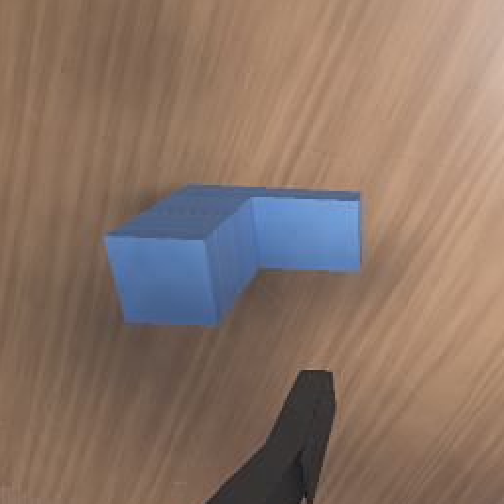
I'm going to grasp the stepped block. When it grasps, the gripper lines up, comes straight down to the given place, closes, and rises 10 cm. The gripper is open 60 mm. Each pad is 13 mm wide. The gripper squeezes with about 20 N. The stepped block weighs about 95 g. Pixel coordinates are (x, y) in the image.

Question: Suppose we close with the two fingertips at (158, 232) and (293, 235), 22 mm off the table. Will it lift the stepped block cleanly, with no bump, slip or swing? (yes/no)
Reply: yes
